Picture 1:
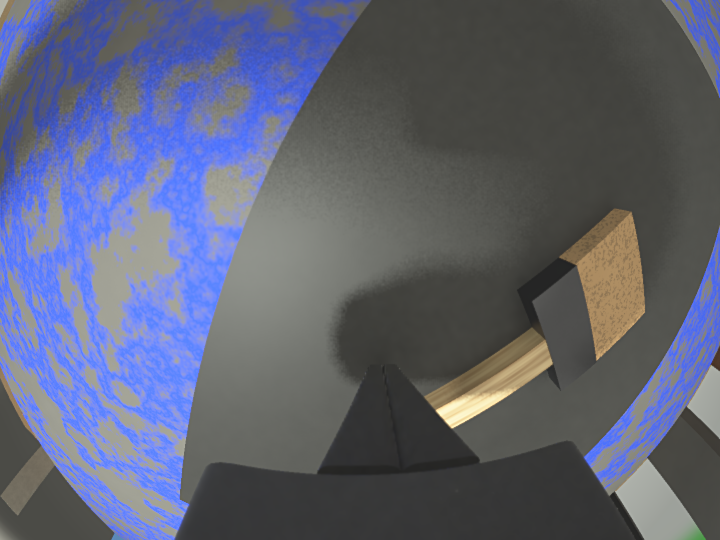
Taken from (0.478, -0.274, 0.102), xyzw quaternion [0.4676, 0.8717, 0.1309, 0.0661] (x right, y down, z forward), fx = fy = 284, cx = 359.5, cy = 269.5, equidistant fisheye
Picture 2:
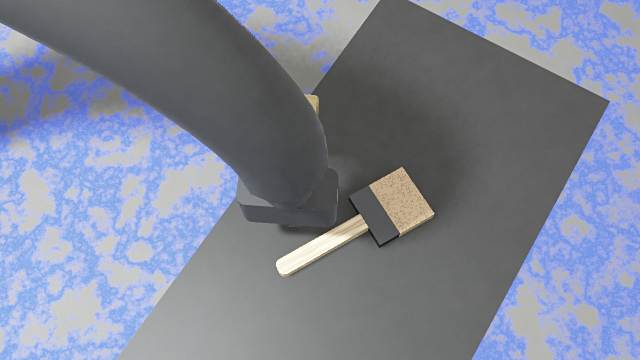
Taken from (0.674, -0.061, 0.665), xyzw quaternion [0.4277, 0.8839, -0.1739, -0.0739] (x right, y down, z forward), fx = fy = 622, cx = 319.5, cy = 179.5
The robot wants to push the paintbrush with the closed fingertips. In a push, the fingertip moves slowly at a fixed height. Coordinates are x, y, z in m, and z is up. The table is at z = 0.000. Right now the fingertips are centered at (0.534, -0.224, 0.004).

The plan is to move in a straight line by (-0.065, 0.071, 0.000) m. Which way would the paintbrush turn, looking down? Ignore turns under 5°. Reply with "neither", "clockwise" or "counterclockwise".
neither

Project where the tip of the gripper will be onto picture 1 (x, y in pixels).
(571, 326)

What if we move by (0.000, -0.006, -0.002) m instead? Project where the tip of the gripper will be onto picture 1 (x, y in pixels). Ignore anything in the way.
(370, 362)

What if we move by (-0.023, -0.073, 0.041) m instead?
(196, 260)
